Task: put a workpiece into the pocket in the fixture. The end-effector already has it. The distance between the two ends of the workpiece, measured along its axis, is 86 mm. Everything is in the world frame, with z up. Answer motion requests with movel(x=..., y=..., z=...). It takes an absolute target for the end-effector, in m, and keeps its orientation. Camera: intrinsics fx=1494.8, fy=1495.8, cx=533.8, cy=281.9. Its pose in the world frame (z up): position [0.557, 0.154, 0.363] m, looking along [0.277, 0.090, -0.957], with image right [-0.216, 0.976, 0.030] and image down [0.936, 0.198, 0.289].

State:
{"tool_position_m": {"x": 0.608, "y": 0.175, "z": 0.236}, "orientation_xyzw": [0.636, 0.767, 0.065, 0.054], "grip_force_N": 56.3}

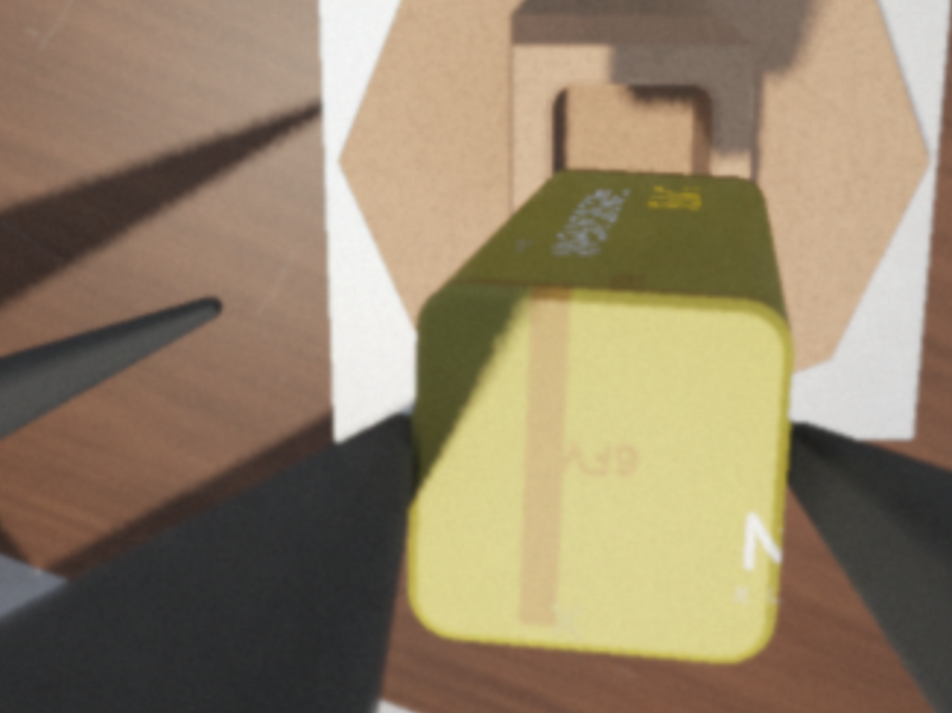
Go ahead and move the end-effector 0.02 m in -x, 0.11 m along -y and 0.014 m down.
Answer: movel(x=0.588, y=0.065, z=0.222)
